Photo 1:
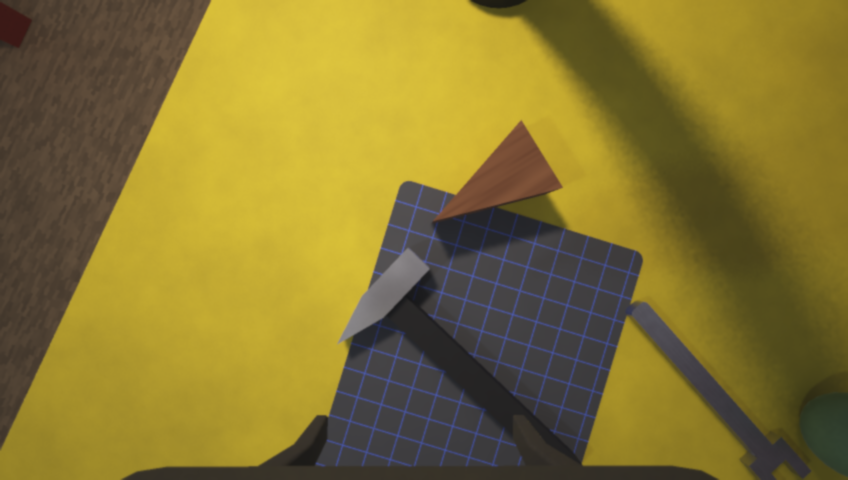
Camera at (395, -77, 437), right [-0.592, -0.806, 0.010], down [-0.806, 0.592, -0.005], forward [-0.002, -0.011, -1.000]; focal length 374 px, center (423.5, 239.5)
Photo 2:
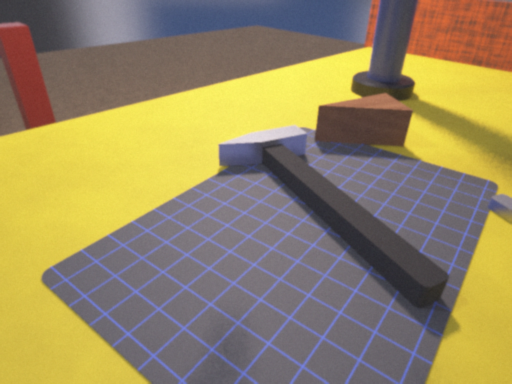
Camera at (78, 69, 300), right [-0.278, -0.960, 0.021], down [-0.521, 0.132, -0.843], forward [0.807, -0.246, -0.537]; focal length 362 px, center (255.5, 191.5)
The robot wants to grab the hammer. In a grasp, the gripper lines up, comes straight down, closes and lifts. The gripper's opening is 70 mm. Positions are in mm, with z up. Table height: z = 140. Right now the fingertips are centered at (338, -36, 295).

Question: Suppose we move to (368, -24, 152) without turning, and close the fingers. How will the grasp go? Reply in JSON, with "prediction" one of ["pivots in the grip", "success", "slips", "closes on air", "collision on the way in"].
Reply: {"prediction": "success"}

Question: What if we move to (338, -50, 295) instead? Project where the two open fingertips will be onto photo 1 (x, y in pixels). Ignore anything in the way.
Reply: (357, 405) and (542, 405)

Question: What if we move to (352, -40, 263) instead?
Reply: (333, 362) and (484, 362)

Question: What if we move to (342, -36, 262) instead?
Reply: (340, 385) and (490, 385)

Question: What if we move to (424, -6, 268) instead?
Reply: (177, 282) and (333, 283)
